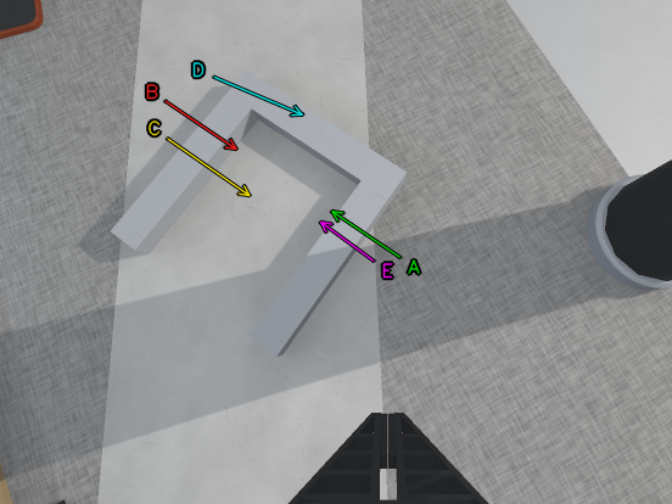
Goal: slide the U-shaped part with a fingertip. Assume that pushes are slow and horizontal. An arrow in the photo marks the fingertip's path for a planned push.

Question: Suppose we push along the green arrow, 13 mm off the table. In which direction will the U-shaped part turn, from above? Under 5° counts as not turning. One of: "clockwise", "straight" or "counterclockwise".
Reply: straight
